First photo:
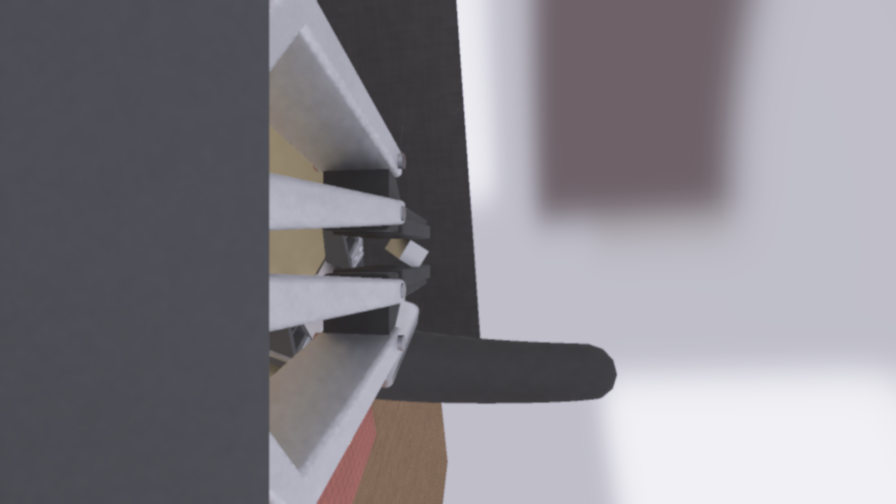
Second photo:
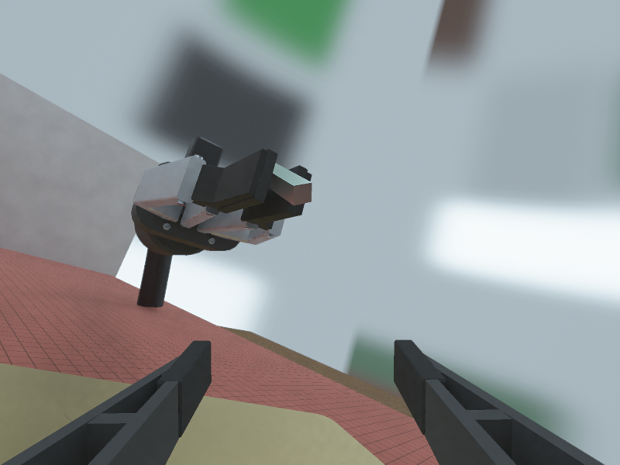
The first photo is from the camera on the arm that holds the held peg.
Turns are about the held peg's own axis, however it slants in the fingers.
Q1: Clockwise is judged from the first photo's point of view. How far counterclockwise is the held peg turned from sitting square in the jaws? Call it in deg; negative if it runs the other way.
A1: -31

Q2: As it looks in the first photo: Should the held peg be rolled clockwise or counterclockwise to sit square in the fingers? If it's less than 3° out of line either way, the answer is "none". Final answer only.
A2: Counterclockwise

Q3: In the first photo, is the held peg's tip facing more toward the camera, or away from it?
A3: Away

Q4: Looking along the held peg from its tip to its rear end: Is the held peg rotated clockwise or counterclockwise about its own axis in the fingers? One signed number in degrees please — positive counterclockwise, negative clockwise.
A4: 31
